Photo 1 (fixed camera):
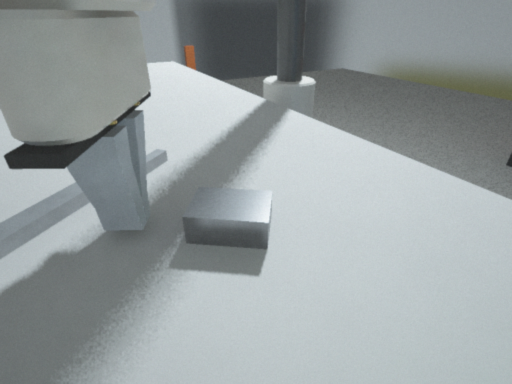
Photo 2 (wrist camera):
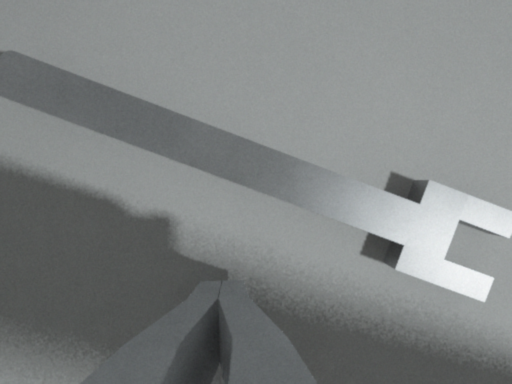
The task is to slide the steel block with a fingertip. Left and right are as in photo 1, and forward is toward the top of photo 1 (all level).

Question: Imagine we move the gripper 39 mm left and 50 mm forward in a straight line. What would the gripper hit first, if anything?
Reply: The wrench
